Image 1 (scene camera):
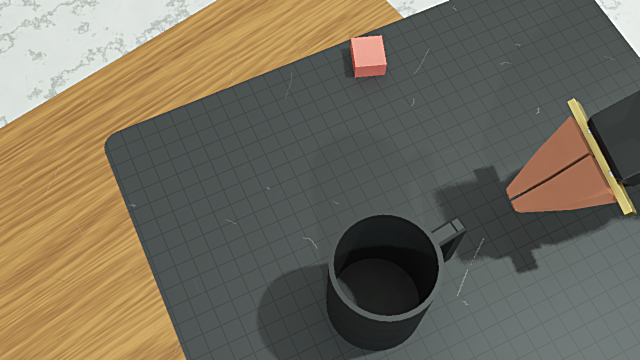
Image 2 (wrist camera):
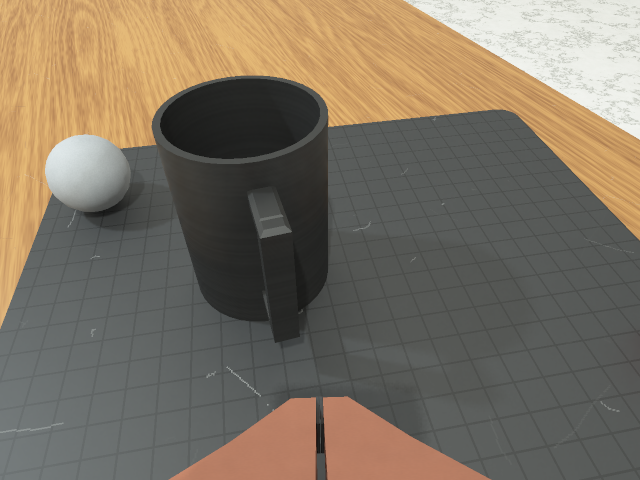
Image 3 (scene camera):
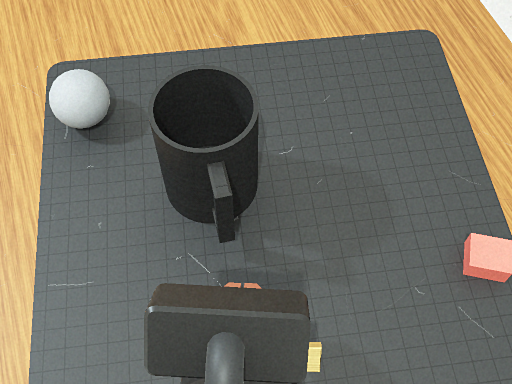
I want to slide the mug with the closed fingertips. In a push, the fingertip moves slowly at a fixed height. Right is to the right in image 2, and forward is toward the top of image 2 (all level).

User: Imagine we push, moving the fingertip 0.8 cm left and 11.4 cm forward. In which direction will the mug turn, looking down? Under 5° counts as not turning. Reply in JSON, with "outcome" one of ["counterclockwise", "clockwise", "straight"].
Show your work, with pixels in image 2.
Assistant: The push goes from [319, 409] to [303, 193].
In image 2, it goes mostly up.
The center of mass is at [257, 219]. Projected to the push's height, it's at [254, 200].
The push's line passes right of the center of mass.
Pushing up, right of the center of mass, turns it counterclockwise.
Answer: {"outcome": "counterclockwise"}

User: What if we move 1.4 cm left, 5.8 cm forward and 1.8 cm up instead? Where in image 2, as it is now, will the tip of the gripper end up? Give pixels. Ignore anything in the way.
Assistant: [283, 246]

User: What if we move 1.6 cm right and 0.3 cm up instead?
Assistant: [369, 405]

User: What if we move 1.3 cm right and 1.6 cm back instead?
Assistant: [362, 461]

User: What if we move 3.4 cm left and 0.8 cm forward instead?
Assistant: [219, 387]

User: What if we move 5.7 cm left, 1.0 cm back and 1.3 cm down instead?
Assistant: [150, 458]

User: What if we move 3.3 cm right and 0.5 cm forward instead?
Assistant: [418, 396]

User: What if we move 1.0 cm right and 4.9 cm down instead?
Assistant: [346, 464]
